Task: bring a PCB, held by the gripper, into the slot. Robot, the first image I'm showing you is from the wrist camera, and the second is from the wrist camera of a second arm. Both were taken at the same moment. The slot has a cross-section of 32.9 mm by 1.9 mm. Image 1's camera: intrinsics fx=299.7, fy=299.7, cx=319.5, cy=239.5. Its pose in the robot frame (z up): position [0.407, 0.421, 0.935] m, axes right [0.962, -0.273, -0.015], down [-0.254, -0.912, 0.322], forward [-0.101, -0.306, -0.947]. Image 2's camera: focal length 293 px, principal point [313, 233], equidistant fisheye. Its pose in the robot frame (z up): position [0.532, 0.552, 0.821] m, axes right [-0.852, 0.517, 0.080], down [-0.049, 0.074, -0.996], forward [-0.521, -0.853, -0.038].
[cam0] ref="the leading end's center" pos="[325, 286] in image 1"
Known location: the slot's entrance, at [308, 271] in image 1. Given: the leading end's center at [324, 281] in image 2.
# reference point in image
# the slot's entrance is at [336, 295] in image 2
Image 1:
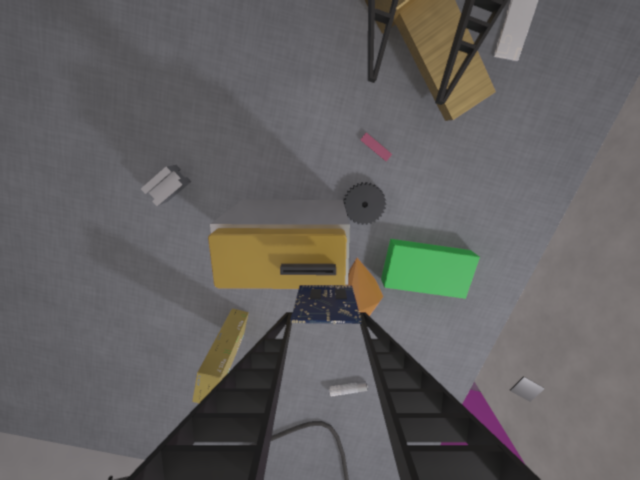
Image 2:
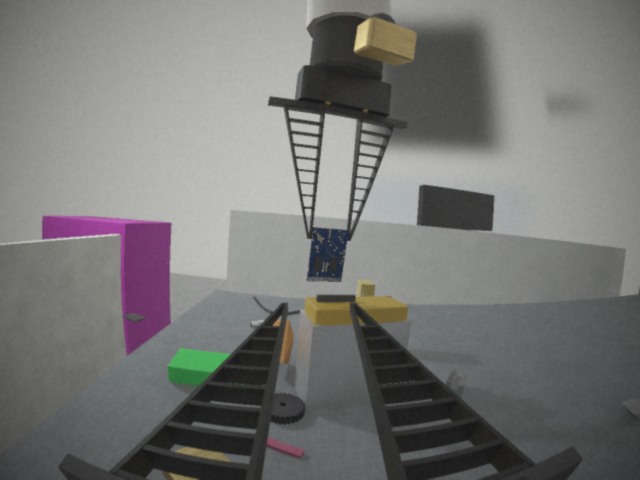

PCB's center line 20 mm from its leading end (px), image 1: [325, 298]
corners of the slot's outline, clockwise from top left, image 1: [282, 269], [333, 270], [333, 272], [282, 272]
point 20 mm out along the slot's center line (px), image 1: [306, 285]
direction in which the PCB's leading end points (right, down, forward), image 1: [0.02, -0.19, 0.98]
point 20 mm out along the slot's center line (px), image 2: [338, 273]
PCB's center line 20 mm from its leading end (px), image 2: [326, 260]
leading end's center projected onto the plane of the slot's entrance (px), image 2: [322, 293]
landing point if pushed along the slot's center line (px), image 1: [325, 277]
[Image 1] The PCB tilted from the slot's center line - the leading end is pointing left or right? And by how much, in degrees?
1 degree right
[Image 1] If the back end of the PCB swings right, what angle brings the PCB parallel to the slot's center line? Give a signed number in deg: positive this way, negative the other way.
1
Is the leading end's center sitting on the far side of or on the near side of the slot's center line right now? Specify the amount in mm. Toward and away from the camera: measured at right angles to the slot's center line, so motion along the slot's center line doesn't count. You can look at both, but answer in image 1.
4 mm to the far side
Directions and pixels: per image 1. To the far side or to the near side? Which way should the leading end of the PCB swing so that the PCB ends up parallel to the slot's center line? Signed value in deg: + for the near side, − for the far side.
8
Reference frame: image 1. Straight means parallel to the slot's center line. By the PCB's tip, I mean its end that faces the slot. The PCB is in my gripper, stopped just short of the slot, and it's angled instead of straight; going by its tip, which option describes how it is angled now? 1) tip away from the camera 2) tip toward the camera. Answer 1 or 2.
1
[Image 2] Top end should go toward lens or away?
away
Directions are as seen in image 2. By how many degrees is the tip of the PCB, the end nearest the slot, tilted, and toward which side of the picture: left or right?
3° to the left
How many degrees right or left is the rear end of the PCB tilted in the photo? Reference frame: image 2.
3° right.
